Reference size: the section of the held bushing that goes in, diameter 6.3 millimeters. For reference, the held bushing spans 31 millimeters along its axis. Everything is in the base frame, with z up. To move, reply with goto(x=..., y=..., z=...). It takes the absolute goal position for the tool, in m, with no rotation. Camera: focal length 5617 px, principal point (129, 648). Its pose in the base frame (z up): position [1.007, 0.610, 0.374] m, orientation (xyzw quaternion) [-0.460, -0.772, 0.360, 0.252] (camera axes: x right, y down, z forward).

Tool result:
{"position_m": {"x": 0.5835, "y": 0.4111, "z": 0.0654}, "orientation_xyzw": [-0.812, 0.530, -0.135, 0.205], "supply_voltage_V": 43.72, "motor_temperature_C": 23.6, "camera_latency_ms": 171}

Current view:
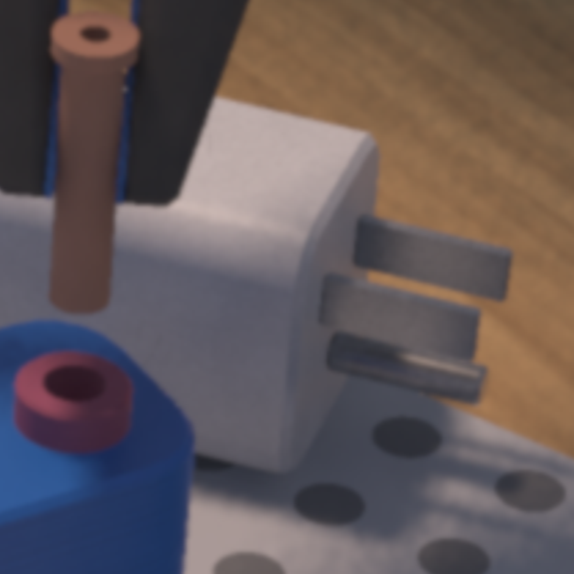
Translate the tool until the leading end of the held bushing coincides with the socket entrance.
goto(x=0.5835, y=0.4111, z=0.0548)
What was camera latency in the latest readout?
171 ms
